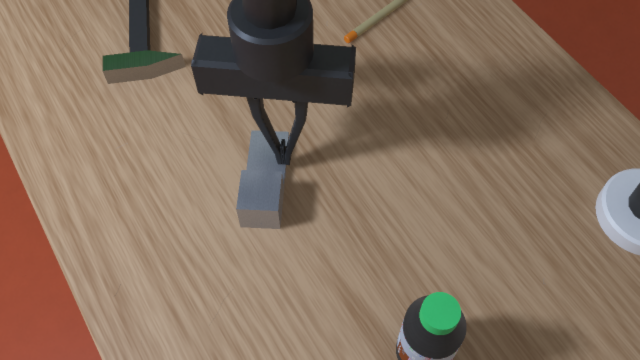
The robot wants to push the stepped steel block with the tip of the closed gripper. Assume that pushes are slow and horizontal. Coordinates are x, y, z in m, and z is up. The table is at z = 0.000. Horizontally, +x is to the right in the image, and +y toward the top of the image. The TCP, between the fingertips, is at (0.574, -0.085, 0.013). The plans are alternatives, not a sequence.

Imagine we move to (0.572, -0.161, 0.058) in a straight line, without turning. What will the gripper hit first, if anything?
The stepped steel block

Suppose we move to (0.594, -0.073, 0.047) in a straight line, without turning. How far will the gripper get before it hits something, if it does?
All the way

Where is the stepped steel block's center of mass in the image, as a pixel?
(262, 187)

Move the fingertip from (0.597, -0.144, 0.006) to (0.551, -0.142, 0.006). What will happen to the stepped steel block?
It slides, and turns clockwise by about 30° (seen from above).

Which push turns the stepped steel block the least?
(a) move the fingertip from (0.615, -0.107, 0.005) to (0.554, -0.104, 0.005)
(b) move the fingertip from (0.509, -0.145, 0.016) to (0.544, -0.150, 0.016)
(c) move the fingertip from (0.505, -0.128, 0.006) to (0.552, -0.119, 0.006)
(c)

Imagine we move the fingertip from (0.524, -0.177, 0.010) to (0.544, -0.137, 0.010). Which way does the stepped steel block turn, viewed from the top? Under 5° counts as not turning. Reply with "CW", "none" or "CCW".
none

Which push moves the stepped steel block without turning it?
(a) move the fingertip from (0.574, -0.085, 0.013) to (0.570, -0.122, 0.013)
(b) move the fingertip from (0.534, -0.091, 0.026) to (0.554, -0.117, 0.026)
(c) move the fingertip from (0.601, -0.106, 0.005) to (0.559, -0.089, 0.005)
(b)

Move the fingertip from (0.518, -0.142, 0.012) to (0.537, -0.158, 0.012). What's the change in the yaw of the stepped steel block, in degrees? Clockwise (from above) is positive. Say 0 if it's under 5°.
-16

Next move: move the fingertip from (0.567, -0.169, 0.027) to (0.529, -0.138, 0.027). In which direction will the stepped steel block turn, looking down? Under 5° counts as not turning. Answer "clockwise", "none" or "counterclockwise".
clockwise

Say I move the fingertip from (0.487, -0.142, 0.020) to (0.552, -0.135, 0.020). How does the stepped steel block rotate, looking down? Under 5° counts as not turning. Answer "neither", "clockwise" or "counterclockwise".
counterclockwise
